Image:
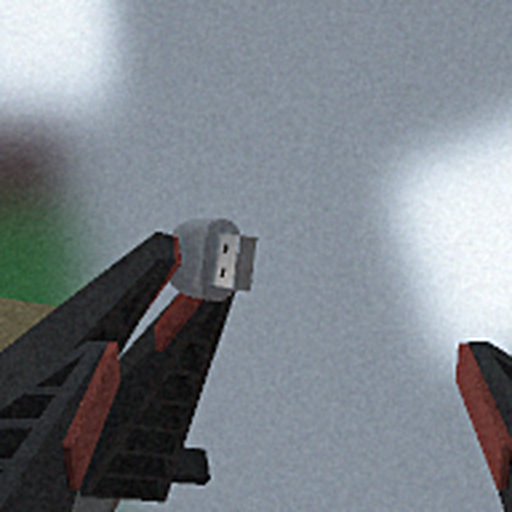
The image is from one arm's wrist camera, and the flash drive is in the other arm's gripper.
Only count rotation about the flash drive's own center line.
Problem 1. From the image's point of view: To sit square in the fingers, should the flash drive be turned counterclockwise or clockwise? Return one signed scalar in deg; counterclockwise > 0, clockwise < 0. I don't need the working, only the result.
-4.3
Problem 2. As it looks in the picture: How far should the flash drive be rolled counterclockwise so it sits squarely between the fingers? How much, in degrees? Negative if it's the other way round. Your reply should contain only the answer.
-4.3
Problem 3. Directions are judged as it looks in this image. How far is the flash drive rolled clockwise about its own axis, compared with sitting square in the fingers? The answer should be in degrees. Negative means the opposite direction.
-4.3
